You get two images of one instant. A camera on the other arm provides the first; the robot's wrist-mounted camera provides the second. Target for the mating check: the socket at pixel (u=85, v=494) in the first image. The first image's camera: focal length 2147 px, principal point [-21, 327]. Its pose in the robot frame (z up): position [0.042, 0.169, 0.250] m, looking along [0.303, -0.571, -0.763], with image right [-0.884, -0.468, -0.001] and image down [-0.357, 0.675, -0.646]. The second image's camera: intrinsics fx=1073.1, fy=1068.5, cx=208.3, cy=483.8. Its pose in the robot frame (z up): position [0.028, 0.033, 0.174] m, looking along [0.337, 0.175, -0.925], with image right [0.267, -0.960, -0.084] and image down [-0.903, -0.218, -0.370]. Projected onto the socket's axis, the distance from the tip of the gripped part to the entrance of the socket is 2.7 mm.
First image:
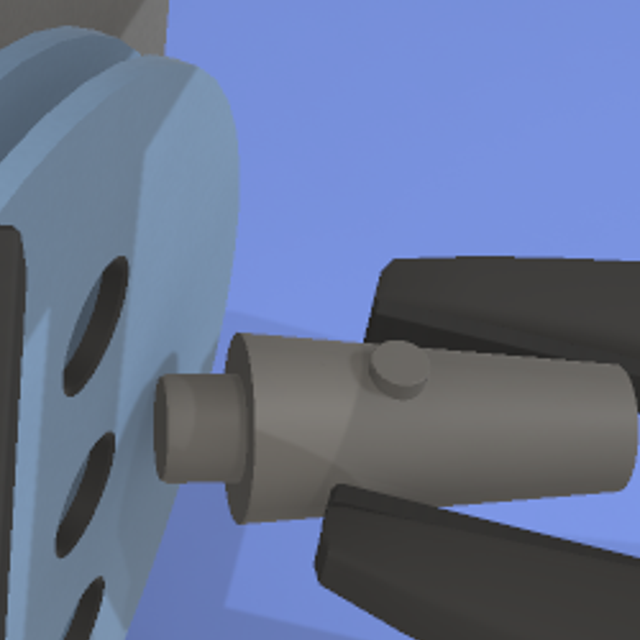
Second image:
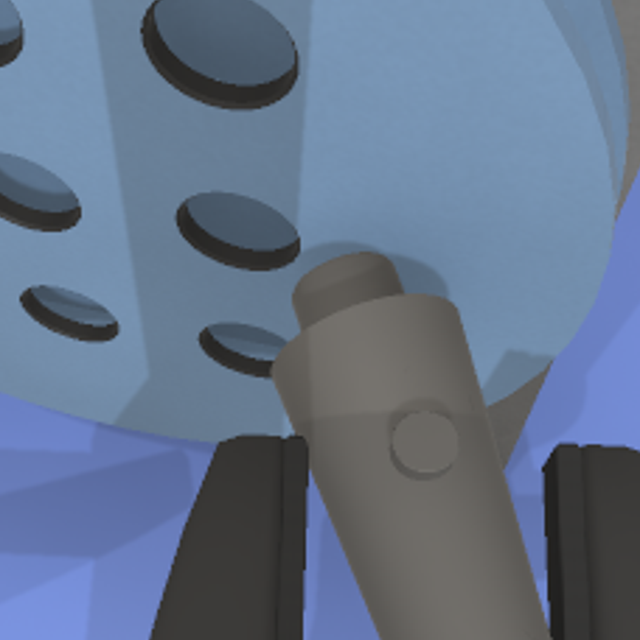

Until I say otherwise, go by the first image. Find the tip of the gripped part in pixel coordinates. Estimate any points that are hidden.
[160, 428]
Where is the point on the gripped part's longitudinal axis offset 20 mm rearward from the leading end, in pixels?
[357, 428]
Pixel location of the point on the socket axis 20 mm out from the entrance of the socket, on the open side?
[276, 575]
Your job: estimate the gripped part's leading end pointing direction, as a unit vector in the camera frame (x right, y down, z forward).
[-1.00, 0.00, -0.06]
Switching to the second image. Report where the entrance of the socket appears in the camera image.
[237, 233]
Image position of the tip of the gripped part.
[341, 282]
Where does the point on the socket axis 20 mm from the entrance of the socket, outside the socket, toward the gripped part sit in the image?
[184, 402]
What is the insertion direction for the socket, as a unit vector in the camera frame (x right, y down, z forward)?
[0.27, -0.90, 0.34]
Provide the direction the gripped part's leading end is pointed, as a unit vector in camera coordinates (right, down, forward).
[-0.25, -0.91, 0.34]
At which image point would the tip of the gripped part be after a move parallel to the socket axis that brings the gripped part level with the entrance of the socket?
[347, 260]
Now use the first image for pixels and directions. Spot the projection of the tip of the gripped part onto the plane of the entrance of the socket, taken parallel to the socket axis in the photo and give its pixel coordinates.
[136, 418]
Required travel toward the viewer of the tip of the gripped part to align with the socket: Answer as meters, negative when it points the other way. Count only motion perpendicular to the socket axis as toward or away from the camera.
0.0076
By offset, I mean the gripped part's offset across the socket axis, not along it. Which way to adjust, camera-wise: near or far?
Near.
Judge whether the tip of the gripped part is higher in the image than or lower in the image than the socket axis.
Higher
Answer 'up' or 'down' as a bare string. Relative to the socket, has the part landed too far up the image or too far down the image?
up
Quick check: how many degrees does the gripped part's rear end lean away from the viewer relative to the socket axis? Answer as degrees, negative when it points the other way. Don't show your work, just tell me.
20.3
